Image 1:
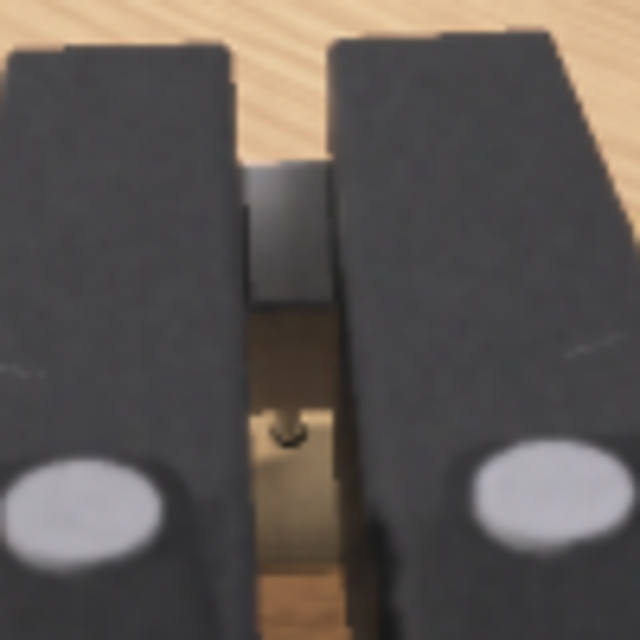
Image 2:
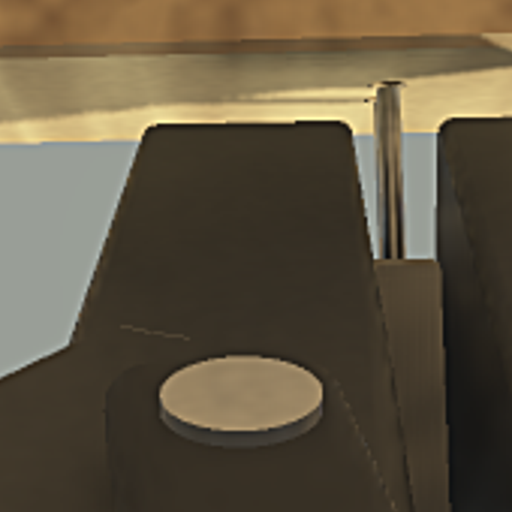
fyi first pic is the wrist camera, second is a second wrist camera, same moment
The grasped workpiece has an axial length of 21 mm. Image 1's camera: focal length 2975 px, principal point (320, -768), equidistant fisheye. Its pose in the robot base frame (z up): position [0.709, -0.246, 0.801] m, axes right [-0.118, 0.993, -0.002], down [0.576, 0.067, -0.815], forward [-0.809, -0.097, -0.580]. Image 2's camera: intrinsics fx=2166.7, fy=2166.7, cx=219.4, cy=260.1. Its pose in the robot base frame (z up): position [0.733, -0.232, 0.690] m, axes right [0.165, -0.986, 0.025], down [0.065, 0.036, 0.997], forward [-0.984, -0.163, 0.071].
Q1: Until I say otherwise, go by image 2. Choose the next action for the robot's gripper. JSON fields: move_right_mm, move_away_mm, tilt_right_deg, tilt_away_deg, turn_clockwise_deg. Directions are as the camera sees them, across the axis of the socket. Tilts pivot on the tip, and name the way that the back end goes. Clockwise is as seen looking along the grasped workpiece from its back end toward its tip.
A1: {"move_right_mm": 0.0, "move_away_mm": 0.0, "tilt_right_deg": 0, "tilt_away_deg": 0, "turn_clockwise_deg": 0}
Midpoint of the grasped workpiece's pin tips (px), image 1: (286, 403)
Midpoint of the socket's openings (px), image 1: (287, 404)
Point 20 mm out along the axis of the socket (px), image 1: (287, 238)
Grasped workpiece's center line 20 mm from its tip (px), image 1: (288, 239)
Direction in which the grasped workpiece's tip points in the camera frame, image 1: [-0.01, 0.65, 0.76]
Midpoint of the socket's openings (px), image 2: (385, 93)
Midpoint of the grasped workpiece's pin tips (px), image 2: (386, 96)
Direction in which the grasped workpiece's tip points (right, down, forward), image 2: [-0.02, -0.98, 0.17]
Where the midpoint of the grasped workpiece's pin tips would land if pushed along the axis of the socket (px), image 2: (386, 93)
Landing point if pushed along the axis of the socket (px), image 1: (286, 404)
